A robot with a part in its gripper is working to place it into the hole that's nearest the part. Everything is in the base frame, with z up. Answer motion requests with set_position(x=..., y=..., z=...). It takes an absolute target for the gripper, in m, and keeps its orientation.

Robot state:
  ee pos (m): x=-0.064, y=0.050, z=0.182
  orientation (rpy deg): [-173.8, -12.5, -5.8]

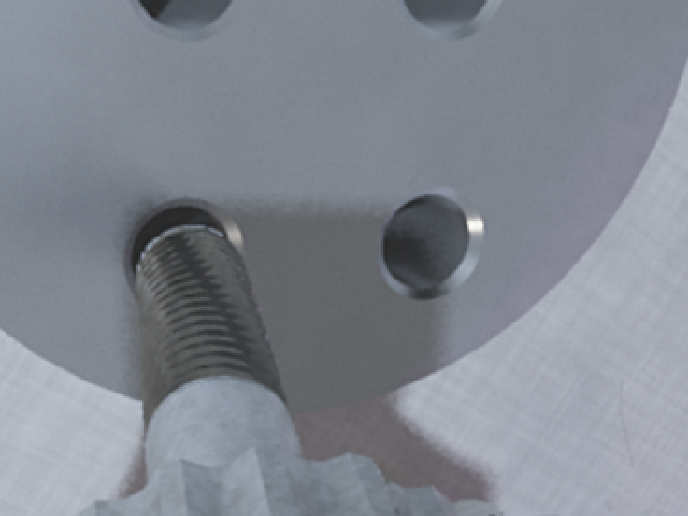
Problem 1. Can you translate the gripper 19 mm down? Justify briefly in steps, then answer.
Now at x=-0.064, y=0.050, z=0.182
Move by x=0.000, y=0.000, z=-0.019
x: -0.064 + 0.000 = -0.064
y: 0.050 + 0.000 = 0.050
z: 0.182 - 0.019 = 0.163
Final answer: set_position(x=-0.064, y=0.050, z=0.163)
